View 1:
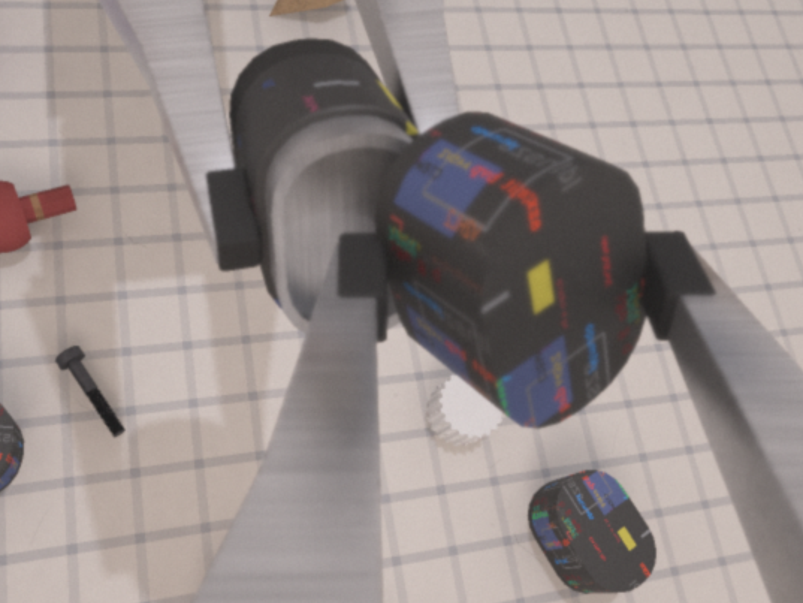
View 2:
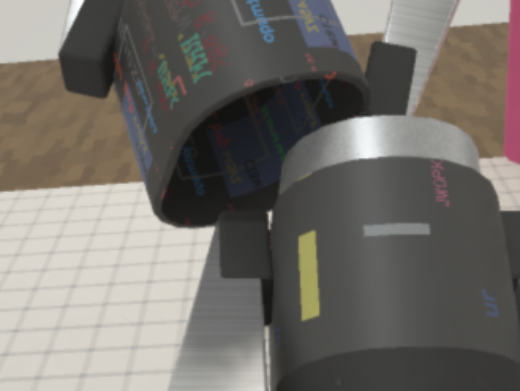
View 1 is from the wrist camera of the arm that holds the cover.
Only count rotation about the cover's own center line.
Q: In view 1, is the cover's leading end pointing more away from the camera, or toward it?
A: Away
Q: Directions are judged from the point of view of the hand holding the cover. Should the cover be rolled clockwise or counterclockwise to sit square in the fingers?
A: Clockwise
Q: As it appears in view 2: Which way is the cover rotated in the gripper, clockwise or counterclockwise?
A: Clockwise
